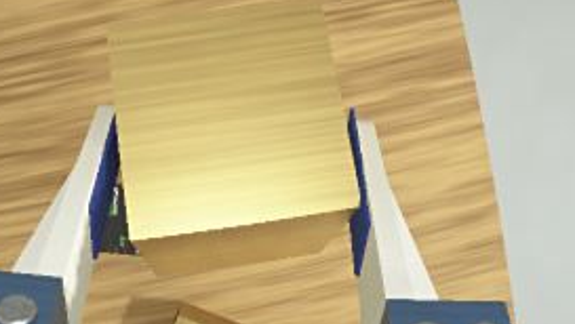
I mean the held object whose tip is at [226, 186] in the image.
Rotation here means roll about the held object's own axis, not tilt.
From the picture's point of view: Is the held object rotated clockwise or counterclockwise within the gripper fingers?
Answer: Counterclockwise
